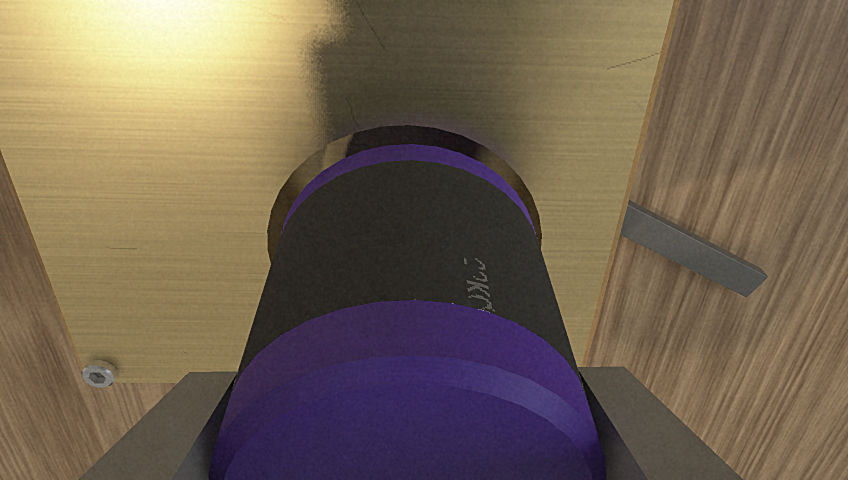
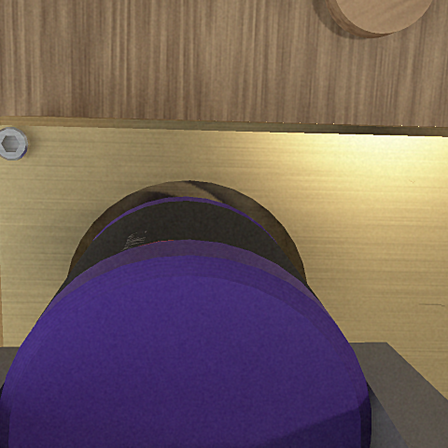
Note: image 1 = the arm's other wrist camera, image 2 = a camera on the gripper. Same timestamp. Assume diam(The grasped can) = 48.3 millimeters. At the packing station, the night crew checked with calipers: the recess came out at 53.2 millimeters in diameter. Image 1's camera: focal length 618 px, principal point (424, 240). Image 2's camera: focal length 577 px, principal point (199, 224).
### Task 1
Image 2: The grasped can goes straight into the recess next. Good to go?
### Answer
Yes. It's lined up and straight, so guide it straight in.
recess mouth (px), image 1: (405, 252)
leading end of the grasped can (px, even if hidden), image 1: (408, 254)
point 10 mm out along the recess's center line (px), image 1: (405, 284)
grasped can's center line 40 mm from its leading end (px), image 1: (409, 420)
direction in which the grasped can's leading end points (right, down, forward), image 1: [-0.02, -0.56, 0.83]
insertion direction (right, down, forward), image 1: [-0.03, -0.56, 0.83]
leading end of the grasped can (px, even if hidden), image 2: (184, 305)
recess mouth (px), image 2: (187, 301)
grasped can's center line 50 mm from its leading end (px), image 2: (186, 429)
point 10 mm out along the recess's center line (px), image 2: (187, 316)
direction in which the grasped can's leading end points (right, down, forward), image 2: [-0.03, -0.19, 0.98]
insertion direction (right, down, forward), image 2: [-0.03, -0.19, 0.98]
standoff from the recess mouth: 1.4 mm
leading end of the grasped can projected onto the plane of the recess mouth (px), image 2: (184, 303)
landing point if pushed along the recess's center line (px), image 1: (408, 250)
